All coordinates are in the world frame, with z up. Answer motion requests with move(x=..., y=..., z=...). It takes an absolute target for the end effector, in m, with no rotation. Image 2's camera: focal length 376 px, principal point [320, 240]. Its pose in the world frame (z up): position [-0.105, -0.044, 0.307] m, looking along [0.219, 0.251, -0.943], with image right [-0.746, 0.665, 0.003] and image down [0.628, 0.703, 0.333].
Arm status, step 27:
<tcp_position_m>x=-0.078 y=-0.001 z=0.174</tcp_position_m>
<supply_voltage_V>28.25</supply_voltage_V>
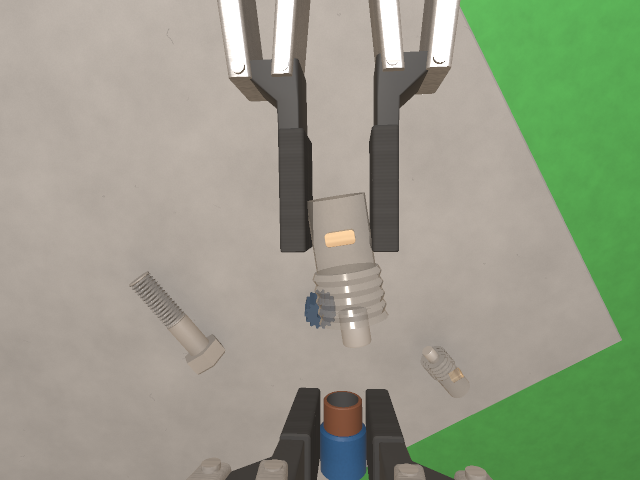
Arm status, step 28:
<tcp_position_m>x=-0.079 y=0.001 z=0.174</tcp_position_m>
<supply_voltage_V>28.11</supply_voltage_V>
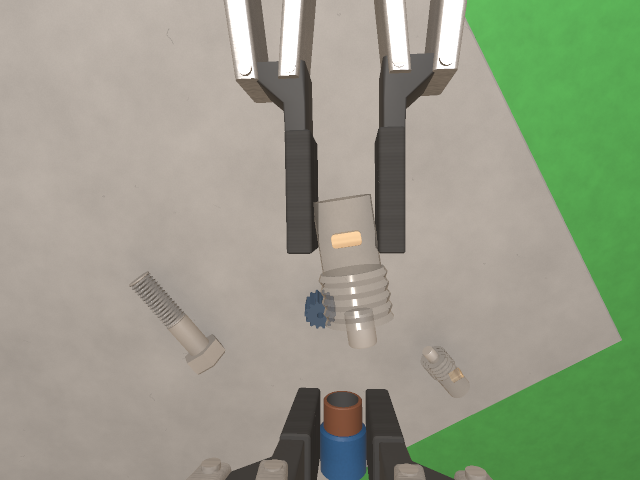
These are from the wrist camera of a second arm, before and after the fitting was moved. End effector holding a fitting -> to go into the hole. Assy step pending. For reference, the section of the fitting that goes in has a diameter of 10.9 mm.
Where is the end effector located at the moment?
x=-0.079 y=0.001 z=0.174
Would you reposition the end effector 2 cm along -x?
move(x=-0.099, y=0.001, z=0.174)
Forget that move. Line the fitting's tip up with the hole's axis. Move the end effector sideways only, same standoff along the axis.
move(x=-0.073, y=-0.004, z=0.173)
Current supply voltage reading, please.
28.11 V
